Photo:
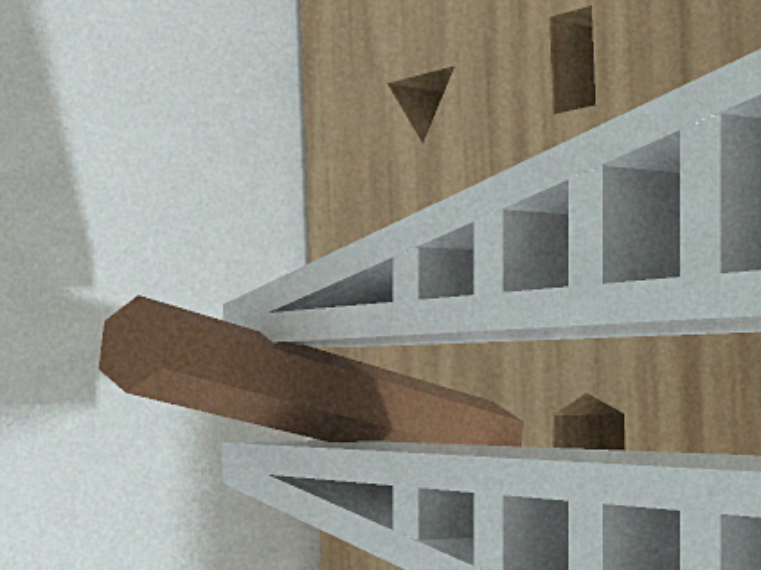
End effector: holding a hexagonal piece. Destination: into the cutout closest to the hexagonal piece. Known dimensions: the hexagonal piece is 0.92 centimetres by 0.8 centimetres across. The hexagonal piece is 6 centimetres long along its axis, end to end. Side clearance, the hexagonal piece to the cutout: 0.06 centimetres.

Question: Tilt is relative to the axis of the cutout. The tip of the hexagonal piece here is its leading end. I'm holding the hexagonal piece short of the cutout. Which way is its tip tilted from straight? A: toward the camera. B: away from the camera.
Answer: B
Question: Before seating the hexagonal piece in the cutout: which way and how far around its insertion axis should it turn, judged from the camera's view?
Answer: counterclockwise 2.4°
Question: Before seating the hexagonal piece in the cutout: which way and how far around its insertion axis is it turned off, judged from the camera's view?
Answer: clockwise 2.4°
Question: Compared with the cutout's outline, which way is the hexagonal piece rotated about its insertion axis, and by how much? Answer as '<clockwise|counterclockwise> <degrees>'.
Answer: clockwise 2.4
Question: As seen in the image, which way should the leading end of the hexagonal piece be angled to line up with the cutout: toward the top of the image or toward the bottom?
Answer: top
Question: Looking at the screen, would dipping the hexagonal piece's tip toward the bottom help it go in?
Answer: No
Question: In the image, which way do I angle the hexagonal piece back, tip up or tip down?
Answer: Tip up
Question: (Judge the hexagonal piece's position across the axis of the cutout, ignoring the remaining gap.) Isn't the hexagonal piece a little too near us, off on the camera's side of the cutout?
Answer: No
